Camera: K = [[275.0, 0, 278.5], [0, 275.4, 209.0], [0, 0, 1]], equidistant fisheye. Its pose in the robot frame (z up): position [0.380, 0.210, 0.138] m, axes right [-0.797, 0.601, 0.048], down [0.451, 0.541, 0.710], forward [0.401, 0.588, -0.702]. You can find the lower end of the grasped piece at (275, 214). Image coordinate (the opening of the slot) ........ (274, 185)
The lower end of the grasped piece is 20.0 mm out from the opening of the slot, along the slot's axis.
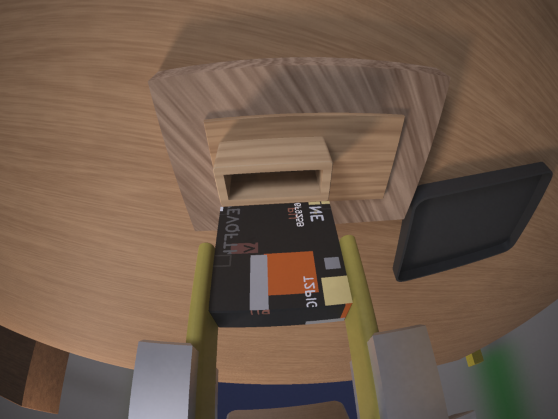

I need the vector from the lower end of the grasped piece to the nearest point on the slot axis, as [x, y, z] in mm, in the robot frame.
[0.5, 0.8, 0.0]

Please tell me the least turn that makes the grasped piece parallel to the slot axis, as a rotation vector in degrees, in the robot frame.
[0, 0, 0]

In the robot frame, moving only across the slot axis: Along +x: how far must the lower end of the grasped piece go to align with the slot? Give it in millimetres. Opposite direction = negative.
1

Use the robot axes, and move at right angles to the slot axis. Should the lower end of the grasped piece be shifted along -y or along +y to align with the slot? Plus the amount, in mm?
1 mm +y

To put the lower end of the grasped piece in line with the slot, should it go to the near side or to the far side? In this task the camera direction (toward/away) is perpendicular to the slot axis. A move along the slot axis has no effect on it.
Far side

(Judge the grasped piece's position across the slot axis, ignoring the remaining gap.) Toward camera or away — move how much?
1 mm away from the camera.

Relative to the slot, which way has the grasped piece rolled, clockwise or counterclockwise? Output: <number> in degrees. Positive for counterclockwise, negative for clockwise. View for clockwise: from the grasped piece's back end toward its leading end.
0.0

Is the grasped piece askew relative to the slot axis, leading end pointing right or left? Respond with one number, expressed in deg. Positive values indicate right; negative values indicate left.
0.0

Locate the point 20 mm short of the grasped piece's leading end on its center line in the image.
(277, 254)

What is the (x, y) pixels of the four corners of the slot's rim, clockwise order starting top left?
(223, 174), (323, 169), (320, 195), (228, 200)

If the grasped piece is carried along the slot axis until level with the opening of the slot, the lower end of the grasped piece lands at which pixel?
(273, 183)
